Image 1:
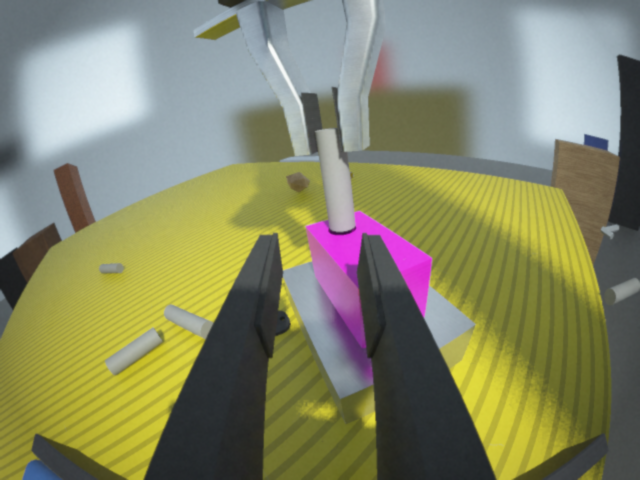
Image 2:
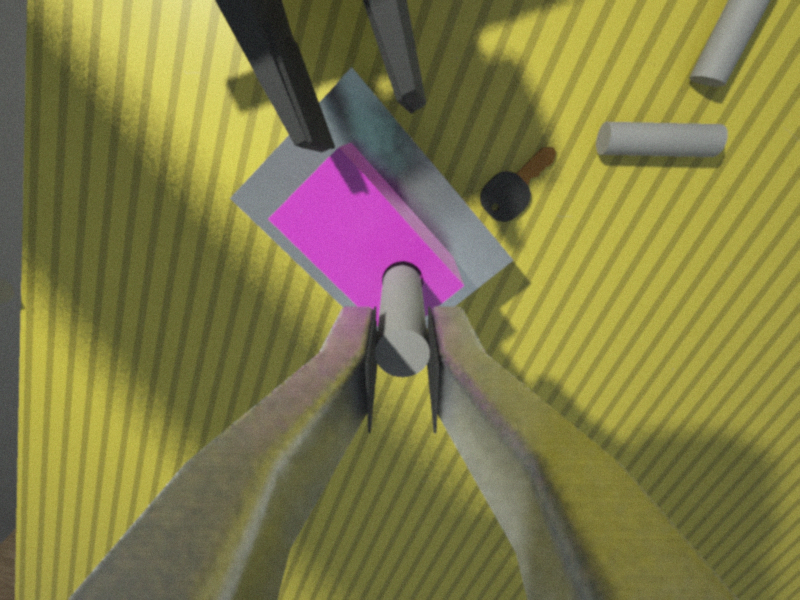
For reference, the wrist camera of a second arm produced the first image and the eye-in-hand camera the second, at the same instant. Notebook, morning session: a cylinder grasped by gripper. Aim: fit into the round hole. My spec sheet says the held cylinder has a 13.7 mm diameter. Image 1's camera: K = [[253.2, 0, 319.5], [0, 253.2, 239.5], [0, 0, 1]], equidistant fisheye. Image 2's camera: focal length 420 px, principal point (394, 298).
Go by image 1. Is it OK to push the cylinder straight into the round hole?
Yes. It's lined up and straight, so guide it straight in.
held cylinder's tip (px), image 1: (342, 225)
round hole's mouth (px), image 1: (342, 228)
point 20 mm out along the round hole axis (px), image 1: (337, 192)
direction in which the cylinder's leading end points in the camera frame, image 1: [0.15, 0.88, 0.46]
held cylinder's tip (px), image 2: (401, 283)
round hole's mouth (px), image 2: (402, 281)
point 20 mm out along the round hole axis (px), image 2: (402, 302)
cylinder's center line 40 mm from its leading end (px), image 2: (402, 335)
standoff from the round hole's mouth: 0.2 cm
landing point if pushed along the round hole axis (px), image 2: (401, 282)
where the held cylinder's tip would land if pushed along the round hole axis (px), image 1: (342, 228)
